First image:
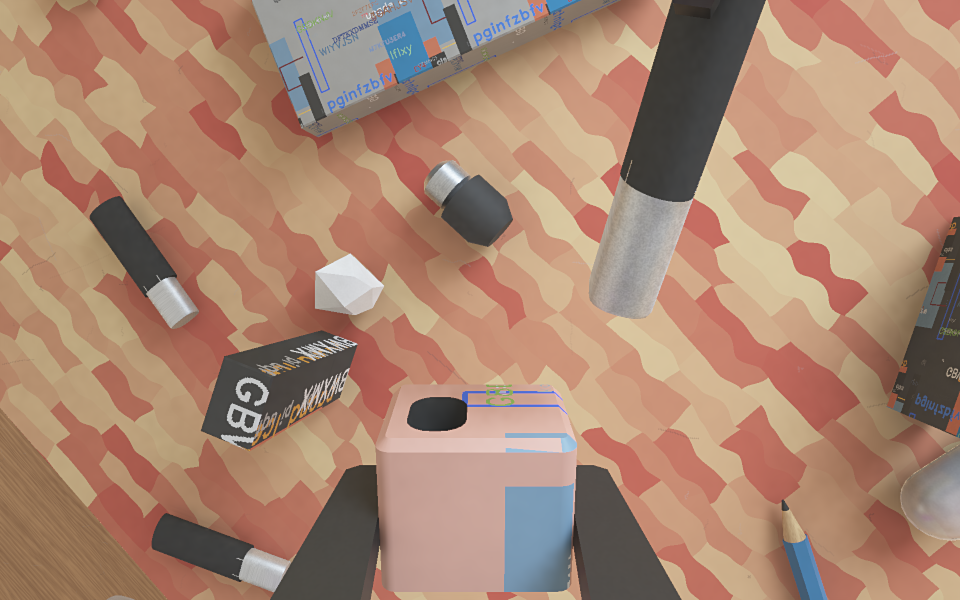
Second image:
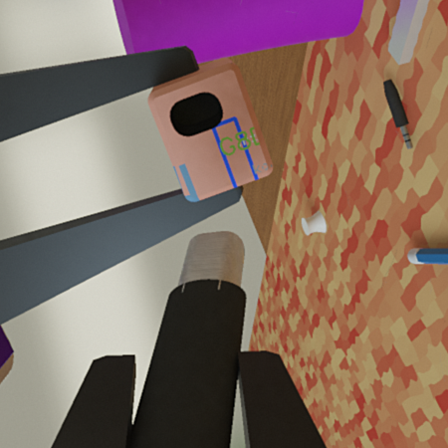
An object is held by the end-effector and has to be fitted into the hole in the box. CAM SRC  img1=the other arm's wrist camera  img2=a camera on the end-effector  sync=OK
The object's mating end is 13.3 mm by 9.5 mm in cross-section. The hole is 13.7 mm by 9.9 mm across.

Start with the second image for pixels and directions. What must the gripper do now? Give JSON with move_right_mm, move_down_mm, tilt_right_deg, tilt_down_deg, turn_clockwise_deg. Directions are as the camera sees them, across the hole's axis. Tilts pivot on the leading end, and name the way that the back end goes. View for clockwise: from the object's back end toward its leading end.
{"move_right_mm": -4.4, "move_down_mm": -28.3, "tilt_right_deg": 9, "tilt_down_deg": -15, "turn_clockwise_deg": -9}

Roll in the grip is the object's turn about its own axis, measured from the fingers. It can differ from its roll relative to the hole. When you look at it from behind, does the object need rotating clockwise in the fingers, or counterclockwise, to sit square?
clockwise

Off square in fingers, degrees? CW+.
-12.3°
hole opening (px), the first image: (437, 412)
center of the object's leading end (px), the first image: (618, 297)
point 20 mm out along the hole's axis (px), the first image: (435, 298)
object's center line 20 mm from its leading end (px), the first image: (660, 169)
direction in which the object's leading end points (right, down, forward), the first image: [-0.18, 0.87, 0.46]
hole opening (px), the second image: (196, 114)
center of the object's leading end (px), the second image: (216, 247)
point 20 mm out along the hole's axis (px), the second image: (197, 127)
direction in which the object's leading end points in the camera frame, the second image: [0.13, -0.50, 0.86]
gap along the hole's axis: 21.5 mm
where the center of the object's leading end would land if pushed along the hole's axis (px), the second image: (213, 218)
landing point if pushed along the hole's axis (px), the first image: (610, 428)

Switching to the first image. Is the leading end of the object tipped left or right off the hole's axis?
left

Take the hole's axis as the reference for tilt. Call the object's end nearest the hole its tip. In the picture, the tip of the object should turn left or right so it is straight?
right
